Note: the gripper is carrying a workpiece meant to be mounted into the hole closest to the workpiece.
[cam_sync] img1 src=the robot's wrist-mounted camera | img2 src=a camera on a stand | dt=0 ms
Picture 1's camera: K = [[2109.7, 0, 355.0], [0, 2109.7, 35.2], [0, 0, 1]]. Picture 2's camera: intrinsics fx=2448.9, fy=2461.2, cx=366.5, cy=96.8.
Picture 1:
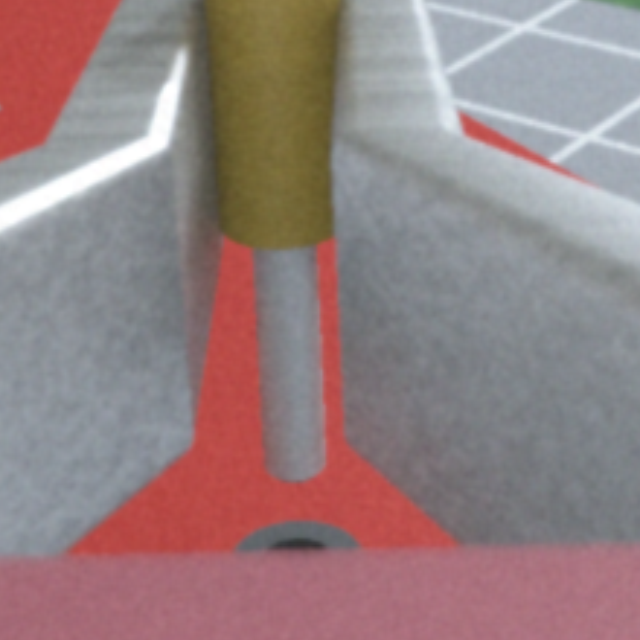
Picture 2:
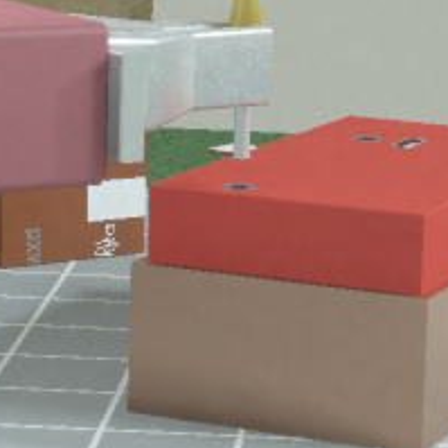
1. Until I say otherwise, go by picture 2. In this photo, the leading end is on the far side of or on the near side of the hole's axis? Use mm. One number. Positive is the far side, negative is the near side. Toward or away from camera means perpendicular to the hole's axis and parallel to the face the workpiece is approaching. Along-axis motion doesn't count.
0.0

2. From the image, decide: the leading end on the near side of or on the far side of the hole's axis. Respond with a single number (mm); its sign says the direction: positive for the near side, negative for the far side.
0.0

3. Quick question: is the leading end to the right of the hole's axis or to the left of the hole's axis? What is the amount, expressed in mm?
0.3 mm right

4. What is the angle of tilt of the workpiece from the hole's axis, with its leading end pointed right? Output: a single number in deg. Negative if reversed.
0
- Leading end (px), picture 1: [295, 471]
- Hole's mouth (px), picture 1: [296, 560]
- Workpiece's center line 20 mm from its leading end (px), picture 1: [281, 190]
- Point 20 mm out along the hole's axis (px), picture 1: [282, 289]
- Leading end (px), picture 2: [241, 160]
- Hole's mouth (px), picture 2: [239, 187]
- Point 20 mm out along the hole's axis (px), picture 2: [241, 105]
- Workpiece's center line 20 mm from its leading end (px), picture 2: [243, 78]
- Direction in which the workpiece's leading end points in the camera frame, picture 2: [-0.04, 0.99, 0.14]
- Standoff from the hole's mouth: 6.7 mm
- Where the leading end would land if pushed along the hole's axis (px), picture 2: [240, 187]
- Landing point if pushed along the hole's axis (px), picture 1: [299, 558]
